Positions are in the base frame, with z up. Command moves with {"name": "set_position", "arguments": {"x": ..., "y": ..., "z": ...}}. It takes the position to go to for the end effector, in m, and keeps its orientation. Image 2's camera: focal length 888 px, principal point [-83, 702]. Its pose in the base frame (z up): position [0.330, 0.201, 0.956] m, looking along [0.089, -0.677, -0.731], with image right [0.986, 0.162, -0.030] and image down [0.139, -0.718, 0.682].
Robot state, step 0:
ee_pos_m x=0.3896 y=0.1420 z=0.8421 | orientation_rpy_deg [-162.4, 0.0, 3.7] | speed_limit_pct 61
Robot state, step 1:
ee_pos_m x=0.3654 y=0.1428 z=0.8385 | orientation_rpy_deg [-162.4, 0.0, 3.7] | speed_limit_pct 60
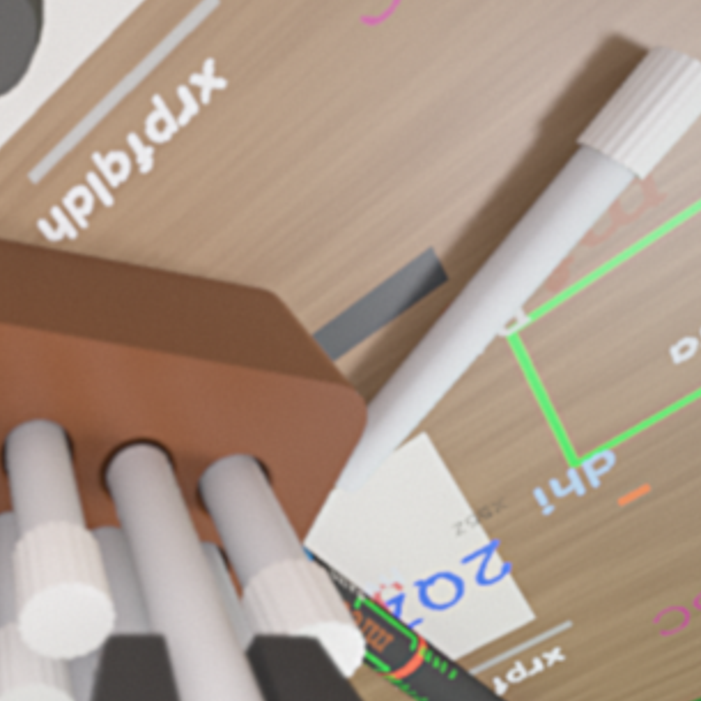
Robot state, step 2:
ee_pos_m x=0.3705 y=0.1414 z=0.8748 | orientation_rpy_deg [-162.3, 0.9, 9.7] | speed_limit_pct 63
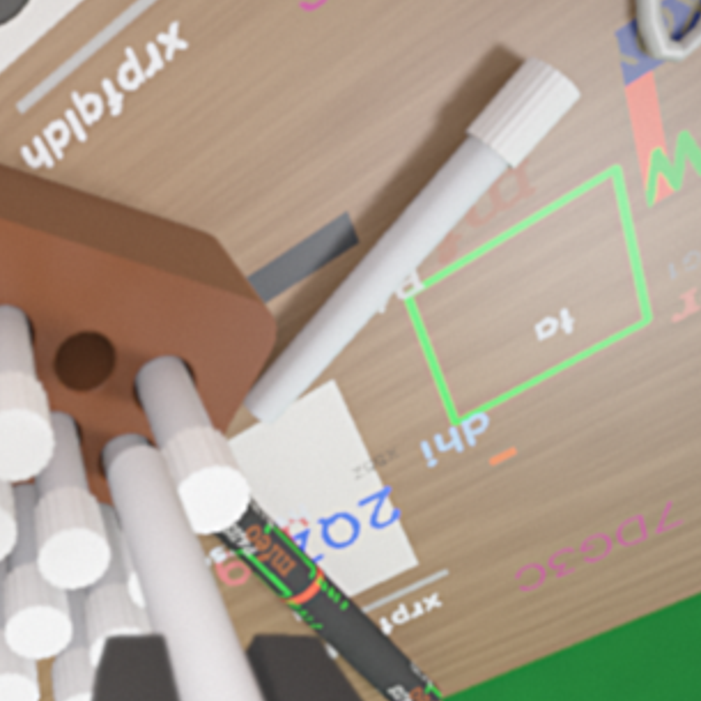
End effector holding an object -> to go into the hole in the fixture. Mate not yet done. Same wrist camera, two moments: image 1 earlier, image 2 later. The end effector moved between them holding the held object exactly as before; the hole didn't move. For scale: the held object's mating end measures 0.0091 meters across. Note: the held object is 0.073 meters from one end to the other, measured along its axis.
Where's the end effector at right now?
x=0.3705 y=0.1414 z=0.8748
